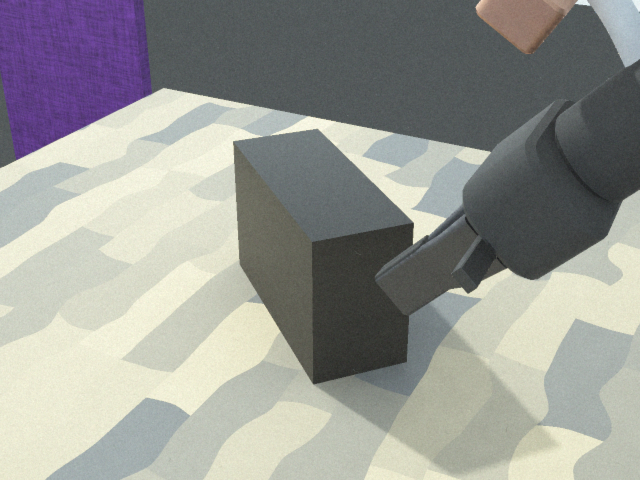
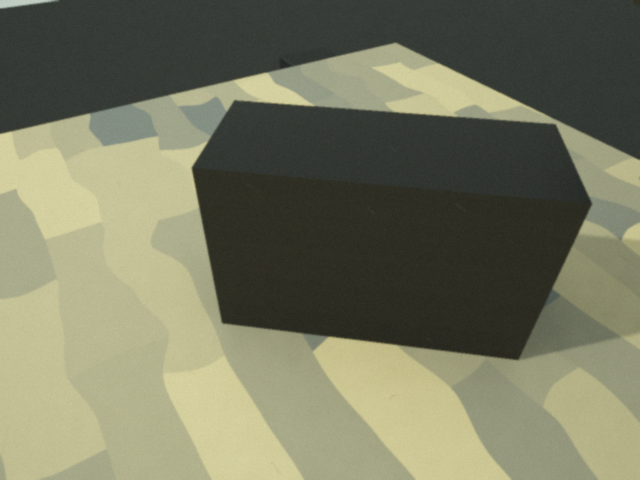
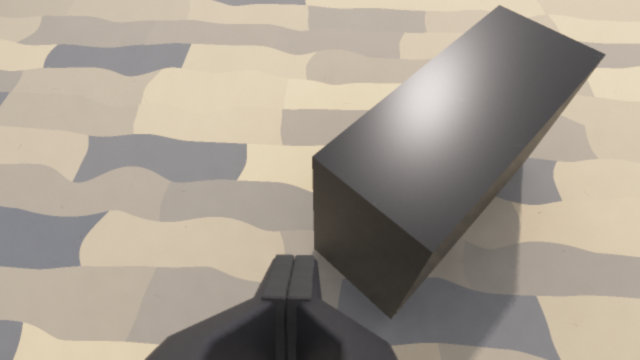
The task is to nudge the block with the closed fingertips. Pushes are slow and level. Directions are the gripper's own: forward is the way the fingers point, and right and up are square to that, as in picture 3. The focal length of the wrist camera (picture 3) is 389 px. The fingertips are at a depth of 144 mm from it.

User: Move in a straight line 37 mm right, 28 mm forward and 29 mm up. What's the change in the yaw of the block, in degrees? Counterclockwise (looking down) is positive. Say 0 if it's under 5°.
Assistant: 0

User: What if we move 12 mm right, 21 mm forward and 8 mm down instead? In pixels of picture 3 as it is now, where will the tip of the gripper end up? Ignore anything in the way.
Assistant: [326, 284]

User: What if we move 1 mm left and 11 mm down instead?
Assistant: [290, 316]
